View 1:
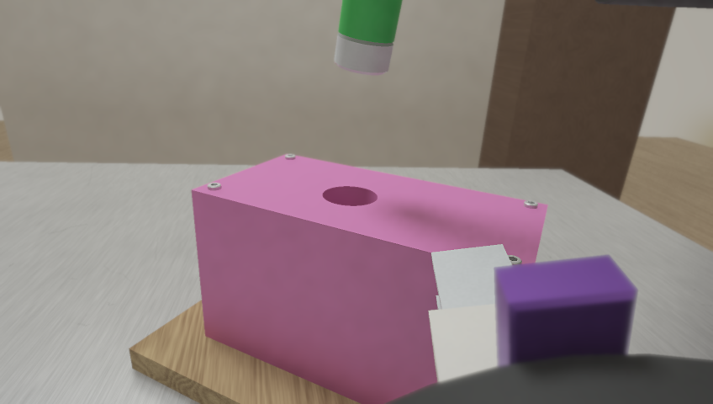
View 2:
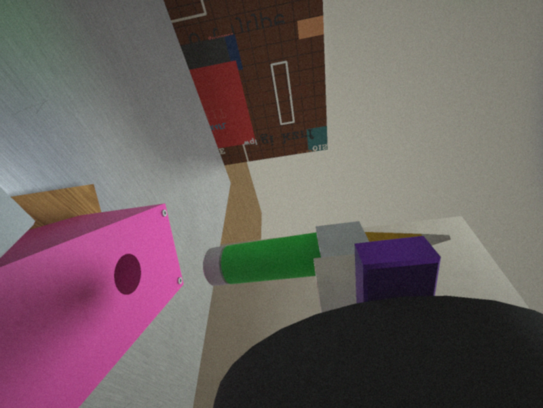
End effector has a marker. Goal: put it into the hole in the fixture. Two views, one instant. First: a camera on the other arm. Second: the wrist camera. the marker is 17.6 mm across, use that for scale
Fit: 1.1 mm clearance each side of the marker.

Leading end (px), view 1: (360, 67)
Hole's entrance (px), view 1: (350, 195)
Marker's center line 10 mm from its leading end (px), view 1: (366, 35)
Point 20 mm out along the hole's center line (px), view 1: (352, 140)
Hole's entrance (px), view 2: (128, 273)
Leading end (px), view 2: (212, 266)
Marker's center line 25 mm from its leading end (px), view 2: (261, 260)
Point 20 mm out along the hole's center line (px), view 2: (166, 269)
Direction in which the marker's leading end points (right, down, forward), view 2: [-0.94, 0.18, 0.30]
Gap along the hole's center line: 43.8 mm
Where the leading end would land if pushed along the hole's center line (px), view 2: (126, 275)
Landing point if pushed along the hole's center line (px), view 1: (354, 196)
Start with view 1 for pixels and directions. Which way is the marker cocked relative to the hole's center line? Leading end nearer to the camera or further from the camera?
Further
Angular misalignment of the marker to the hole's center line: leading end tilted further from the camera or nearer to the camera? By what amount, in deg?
Further, 9°
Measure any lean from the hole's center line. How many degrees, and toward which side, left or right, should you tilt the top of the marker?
7 degrees, left
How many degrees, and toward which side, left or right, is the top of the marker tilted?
7 degrees, right
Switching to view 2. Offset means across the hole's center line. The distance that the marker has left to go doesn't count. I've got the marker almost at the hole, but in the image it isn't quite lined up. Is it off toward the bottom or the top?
bottom
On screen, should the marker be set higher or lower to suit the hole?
higher
